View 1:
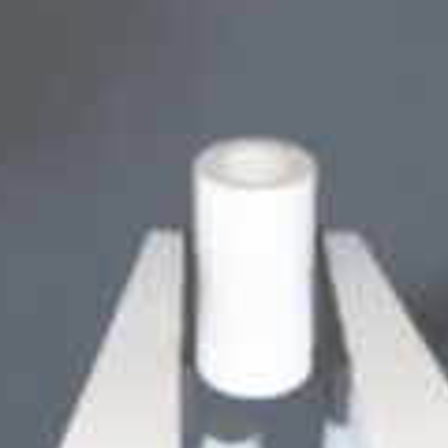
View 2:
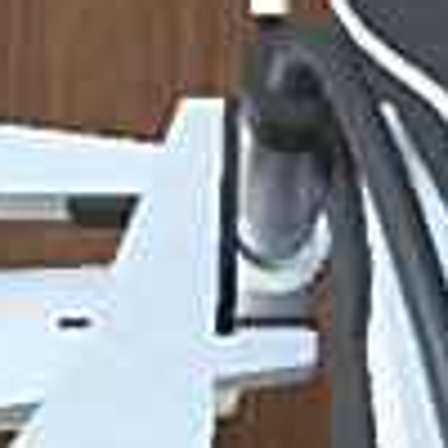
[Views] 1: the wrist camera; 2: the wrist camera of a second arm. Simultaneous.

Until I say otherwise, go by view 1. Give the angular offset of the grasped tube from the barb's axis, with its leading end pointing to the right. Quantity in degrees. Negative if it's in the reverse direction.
+1
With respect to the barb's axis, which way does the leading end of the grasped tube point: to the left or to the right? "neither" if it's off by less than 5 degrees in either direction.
neither
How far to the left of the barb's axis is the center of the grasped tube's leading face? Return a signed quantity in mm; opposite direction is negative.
-3.1
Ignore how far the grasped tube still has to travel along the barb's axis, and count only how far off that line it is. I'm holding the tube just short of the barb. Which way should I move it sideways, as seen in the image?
Left.
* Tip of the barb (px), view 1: [230, 427]
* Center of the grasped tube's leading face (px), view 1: [254, 362]
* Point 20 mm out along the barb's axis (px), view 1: [233, 308]
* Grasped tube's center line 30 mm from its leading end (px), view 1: [254, 172]
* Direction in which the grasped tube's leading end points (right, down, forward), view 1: [0.02, 0.93, 0.37]
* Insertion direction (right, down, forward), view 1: [-0.01, 0.93, 0.36]
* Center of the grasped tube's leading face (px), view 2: [272, 235]
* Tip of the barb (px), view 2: [276, 230]
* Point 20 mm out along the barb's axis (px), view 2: [269, 277]
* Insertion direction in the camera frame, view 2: [0.01, -0.54, -0.84]
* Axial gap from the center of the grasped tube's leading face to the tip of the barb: 11.0 mm
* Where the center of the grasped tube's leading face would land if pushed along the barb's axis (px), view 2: [276, 207]
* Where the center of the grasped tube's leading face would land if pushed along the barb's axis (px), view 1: [252, 427]
